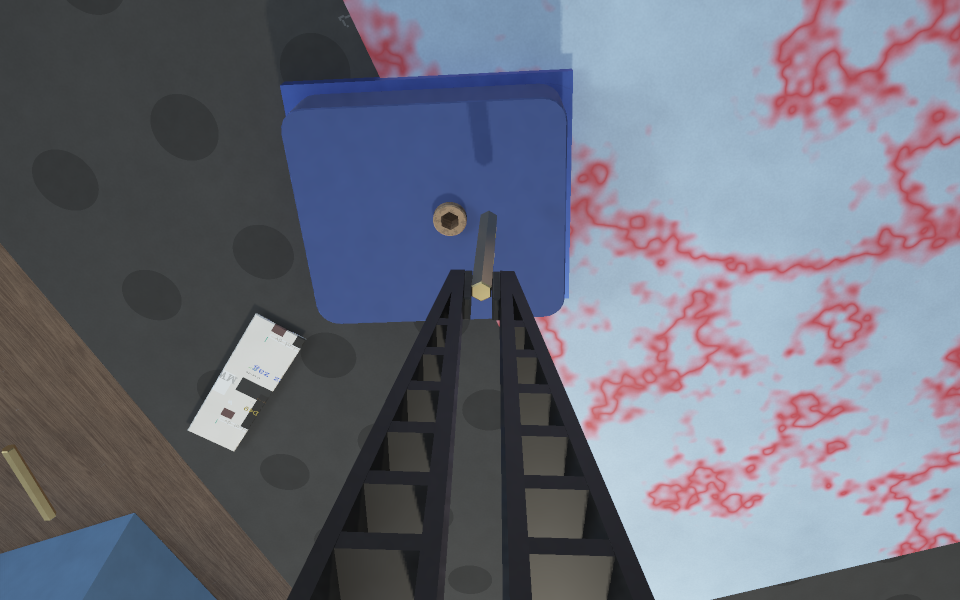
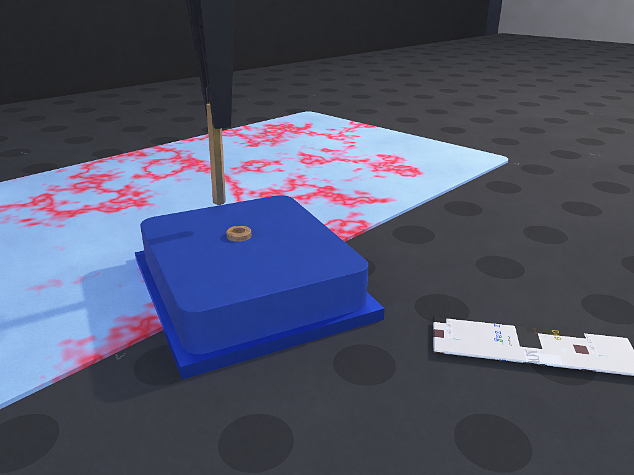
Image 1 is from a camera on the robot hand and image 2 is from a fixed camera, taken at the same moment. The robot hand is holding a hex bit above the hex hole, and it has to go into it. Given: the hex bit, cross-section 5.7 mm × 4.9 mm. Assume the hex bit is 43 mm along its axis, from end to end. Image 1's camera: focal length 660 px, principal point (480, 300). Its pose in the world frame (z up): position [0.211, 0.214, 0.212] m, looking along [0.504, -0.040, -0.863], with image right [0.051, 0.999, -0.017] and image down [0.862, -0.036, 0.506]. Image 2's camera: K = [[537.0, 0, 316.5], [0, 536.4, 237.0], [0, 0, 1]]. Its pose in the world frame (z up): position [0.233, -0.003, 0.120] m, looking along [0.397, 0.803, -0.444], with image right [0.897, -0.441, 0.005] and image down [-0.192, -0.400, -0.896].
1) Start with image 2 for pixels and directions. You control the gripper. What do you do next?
Turn the hex bit 4° counterclockwise, as seen from its rear end. Move the hex bit 7 mm right and 11 mm towards the camera. Then guide it straight in.
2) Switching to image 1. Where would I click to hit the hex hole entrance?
(449, 221)
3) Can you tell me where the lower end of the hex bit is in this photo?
(488, 218)
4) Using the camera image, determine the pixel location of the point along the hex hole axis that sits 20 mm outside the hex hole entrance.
(445, 249)
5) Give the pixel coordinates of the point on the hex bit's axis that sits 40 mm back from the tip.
(481, 285)
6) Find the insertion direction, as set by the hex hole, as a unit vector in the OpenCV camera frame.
[0.02, -0.51, 0.86]
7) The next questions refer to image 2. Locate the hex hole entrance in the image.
(238, 230)
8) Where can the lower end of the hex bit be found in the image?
(219, 202)
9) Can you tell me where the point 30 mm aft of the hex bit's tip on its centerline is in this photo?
(215, 135)
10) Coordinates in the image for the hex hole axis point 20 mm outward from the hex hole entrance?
(235, 186)
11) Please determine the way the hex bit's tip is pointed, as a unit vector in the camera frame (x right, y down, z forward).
[-0.03, 0.88, 0.47]
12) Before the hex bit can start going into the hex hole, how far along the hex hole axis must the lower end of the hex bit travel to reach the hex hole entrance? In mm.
9 mm
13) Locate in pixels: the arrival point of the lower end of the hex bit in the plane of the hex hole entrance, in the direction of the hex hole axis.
(220, 221)
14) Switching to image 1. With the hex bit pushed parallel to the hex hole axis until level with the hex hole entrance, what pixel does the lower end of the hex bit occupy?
(488, 207)
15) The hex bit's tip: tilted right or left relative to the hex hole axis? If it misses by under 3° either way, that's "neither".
neither
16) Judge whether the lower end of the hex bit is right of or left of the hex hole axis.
right
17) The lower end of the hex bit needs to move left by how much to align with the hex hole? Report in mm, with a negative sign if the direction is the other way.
12
